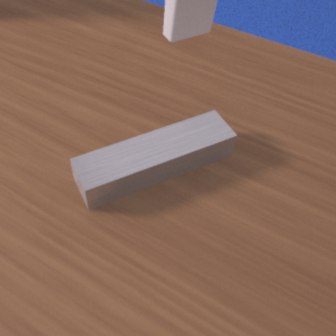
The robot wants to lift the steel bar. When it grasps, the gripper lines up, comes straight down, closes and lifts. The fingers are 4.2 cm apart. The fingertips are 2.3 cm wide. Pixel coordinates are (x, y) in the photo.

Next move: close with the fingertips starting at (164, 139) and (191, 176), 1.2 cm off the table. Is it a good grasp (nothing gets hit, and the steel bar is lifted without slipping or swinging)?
No
